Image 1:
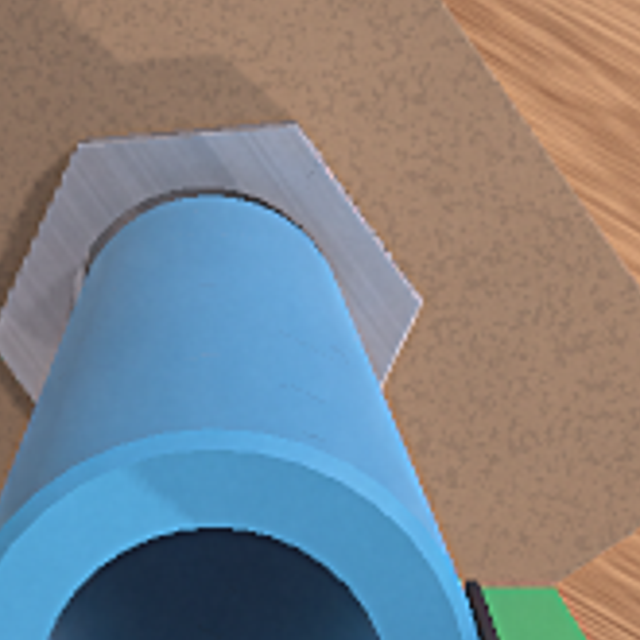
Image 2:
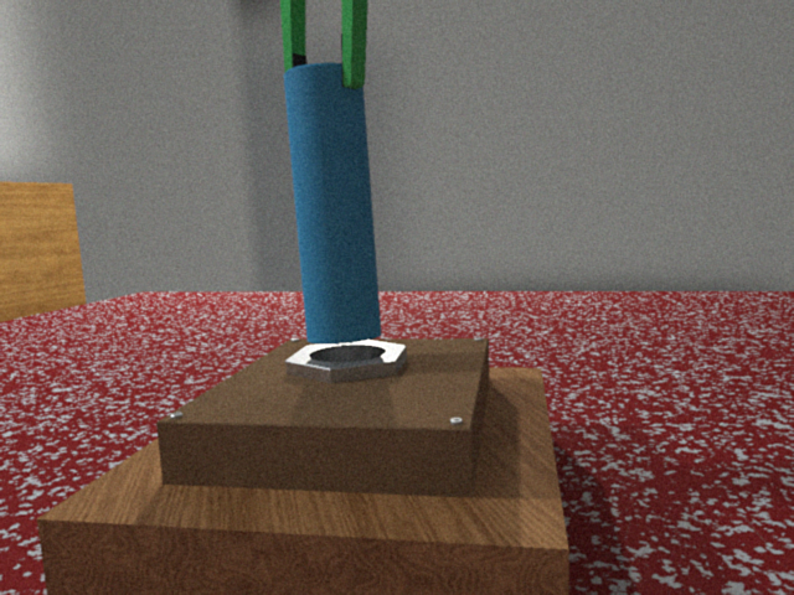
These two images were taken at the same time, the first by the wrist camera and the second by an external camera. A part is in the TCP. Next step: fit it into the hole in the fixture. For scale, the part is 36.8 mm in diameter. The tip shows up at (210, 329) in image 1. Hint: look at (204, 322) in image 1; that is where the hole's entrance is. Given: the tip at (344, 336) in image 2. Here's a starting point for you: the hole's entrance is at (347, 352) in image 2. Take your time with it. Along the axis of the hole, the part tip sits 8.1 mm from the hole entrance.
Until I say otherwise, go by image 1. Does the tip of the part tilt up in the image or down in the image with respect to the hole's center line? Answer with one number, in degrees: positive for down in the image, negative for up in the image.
0
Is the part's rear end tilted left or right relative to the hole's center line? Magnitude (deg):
right, 2 degrees
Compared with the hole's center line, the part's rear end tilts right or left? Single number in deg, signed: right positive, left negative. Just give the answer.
2
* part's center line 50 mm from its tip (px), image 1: (210, 420)
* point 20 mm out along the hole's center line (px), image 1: (199, 352)
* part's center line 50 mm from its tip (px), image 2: (336, 235)
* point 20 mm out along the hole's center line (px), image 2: (345, 312)
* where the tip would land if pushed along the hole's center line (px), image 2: (345, 352)
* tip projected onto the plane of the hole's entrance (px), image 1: (211, 317)
